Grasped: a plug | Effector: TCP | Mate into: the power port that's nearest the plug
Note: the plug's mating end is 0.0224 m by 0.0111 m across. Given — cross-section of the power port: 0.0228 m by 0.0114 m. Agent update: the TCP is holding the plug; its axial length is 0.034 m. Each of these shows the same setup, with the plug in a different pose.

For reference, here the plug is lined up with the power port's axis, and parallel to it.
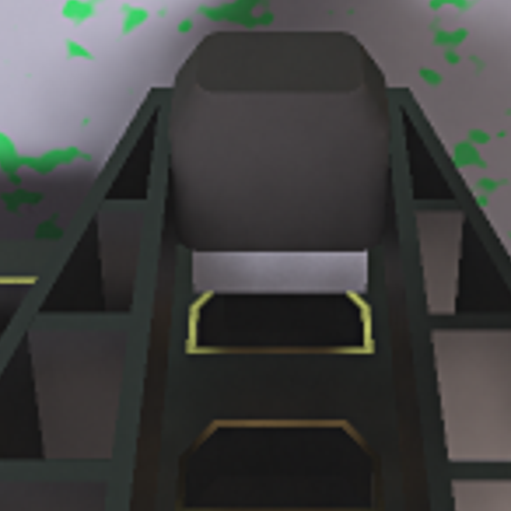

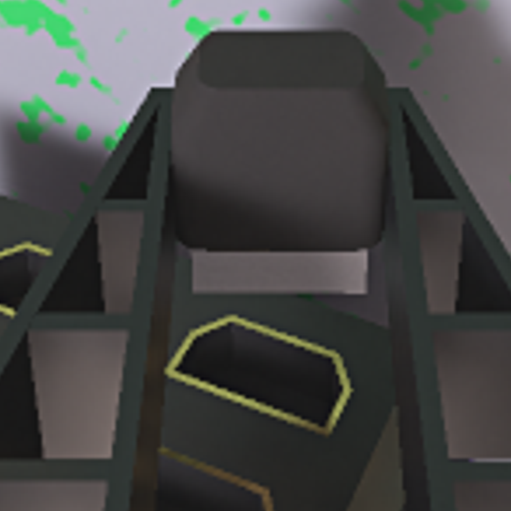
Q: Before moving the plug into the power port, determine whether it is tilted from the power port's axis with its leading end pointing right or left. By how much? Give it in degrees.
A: 0.0°
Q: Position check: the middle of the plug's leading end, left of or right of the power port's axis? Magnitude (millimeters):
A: Right, 2 mm
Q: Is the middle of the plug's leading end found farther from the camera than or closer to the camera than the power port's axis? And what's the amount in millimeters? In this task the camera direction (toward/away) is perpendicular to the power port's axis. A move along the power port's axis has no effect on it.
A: Farther, 2 mm
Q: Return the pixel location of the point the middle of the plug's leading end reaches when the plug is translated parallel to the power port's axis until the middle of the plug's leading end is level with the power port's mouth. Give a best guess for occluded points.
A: (277, 359)

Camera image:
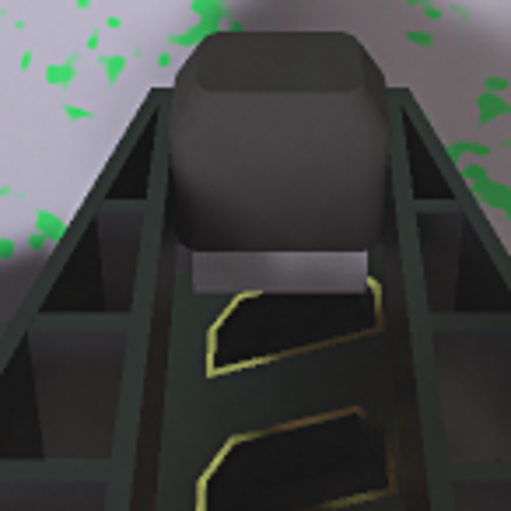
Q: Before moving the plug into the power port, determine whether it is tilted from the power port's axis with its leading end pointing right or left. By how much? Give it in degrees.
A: Left, 18.6°
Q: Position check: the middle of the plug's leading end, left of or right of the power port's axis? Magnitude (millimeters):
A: Right, 2 mm
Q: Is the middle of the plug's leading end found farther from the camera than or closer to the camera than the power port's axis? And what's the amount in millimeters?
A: Farther, 2 mm
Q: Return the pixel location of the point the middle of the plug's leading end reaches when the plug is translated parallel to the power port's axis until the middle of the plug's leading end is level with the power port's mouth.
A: (299, 301)

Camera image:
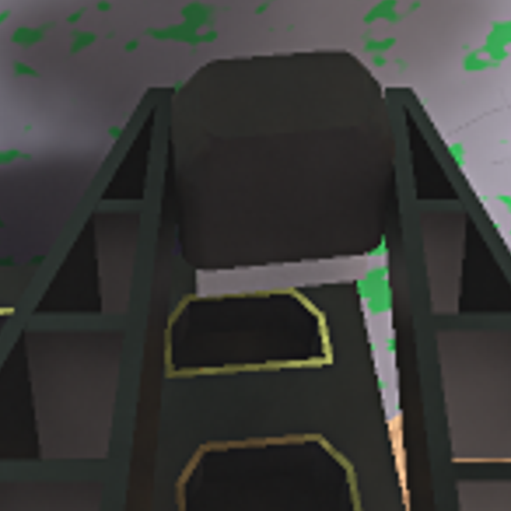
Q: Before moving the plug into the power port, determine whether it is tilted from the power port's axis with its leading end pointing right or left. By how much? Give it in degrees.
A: Right, 4.0°
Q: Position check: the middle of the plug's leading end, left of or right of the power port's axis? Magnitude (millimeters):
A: Right, 3 mm
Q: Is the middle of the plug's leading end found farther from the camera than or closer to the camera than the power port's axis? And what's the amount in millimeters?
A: Closer, 4 mm
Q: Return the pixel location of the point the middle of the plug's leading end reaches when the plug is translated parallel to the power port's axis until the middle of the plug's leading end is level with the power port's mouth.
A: (260, 354)

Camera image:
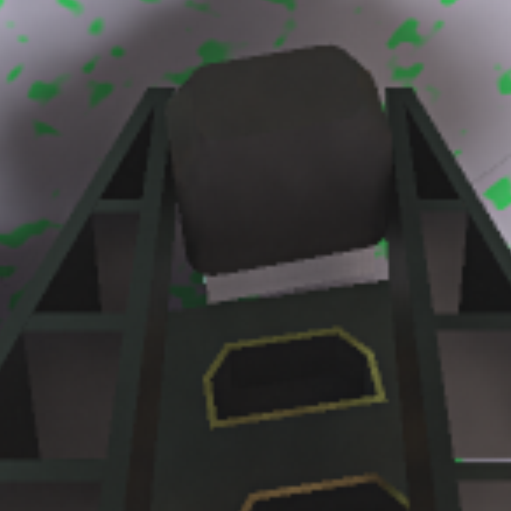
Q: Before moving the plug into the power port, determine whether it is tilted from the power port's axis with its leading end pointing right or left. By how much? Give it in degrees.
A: Right, 1.5°
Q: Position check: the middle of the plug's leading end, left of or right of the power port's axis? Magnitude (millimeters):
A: Left, 1 mm
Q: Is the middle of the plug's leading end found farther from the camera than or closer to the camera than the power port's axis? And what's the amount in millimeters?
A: Farther, 4 mm
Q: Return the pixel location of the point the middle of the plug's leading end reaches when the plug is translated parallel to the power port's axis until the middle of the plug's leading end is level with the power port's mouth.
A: (285, 353)

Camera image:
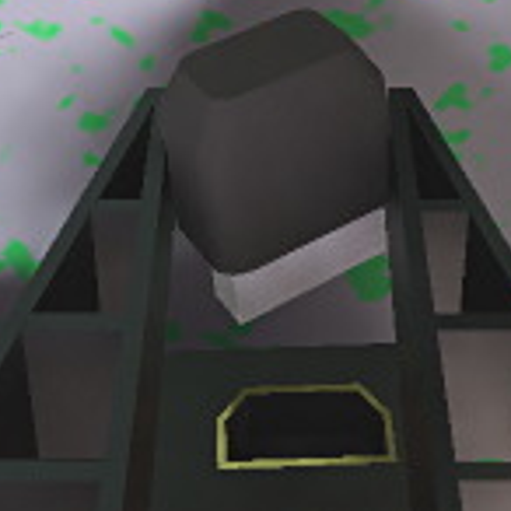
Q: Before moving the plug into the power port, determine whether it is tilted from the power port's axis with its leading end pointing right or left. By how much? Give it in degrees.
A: Right, 6.3°
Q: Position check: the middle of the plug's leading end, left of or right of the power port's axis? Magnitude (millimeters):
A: Left, 2 mm
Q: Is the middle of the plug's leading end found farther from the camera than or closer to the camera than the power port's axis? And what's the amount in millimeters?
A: Farther, 2 mm
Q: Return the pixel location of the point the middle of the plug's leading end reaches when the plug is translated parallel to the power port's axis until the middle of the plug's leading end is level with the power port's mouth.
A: (292, 412)

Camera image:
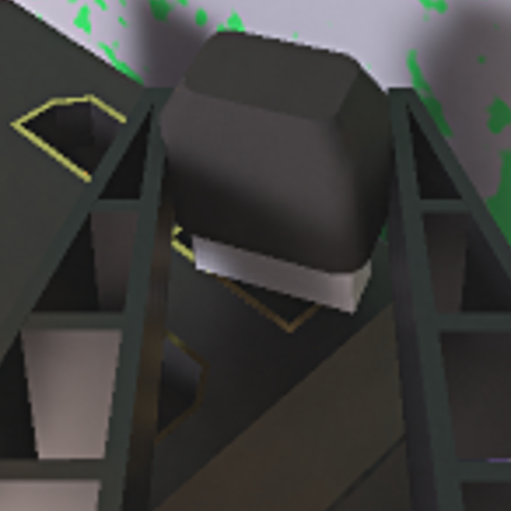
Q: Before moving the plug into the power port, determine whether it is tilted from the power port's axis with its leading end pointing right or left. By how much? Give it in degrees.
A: Right, 3.9°
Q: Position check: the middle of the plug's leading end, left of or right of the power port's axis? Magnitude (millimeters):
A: Right, 4 mm
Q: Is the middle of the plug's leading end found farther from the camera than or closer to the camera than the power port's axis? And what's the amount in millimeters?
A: Closer, 4 mm
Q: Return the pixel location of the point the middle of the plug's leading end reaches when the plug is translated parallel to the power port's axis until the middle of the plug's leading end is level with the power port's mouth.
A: (288, 276)

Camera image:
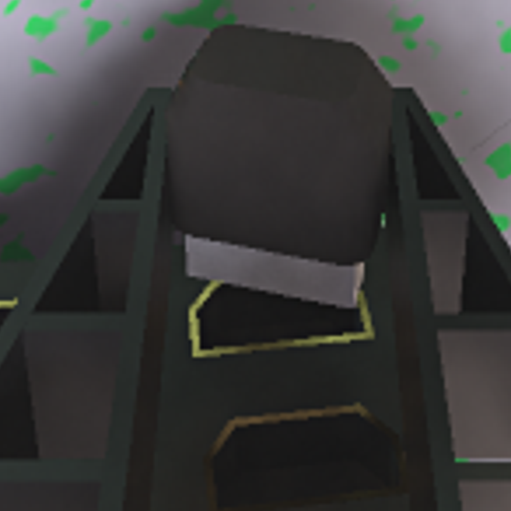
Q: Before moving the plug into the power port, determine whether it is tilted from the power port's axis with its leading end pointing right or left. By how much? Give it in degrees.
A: 0.0°
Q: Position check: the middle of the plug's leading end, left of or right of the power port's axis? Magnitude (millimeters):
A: 0 mm
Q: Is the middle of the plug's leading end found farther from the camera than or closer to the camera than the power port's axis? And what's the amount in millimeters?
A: Closer, 2 mm
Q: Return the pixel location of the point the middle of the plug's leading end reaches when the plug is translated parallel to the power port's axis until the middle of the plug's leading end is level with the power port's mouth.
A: (280, 323)
